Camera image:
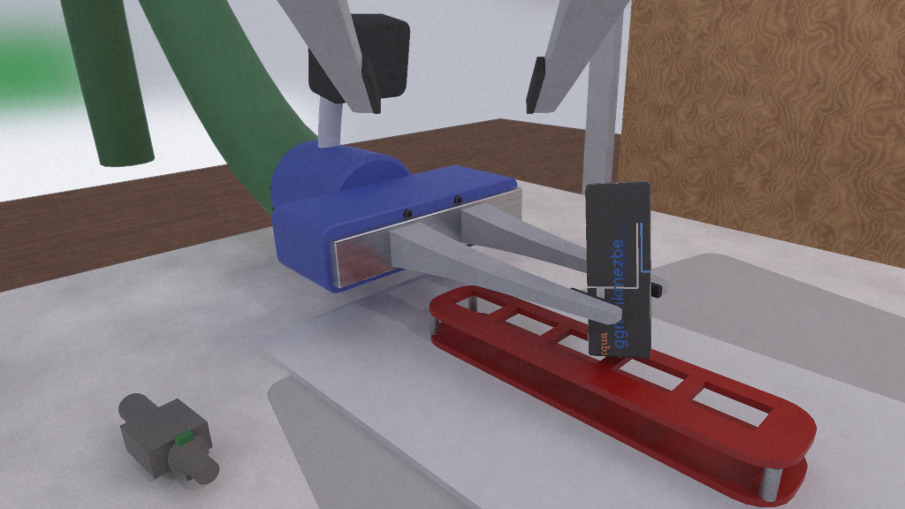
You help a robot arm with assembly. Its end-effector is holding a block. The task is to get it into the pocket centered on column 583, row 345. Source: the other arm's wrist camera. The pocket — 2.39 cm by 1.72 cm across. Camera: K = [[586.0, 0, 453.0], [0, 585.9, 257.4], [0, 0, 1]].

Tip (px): [620, 351]
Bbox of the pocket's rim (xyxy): [547, 328, 619, 363]
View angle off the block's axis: 73°
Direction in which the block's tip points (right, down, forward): [0.05, 0.99, 0.14]
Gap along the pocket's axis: 3.6 mm
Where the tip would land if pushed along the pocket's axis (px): [619, 359]
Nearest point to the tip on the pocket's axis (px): [583, 337]
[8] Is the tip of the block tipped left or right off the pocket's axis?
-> Right
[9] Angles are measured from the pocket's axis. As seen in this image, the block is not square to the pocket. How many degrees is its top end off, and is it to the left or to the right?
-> 5 degrees, to the left
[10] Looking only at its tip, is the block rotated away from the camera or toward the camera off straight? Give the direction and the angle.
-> Toward the camera, 13°
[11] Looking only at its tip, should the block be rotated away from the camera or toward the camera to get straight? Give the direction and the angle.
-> Away from the camera, 13°
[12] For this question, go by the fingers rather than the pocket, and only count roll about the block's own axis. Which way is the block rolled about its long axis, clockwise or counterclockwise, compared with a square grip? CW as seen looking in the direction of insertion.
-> Counterclockwise
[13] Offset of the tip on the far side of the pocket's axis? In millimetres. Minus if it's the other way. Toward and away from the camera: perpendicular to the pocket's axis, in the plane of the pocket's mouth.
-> -8.4
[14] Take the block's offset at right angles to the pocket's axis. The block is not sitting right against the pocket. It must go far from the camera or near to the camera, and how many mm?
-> Far from the camera, by 8.4 mm.
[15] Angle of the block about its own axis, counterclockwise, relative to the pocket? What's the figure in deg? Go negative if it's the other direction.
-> 26
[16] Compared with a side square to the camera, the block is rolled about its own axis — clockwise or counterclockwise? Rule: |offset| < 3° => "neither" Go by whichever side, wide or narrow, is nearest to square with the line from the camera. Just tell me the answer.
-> Clockwise
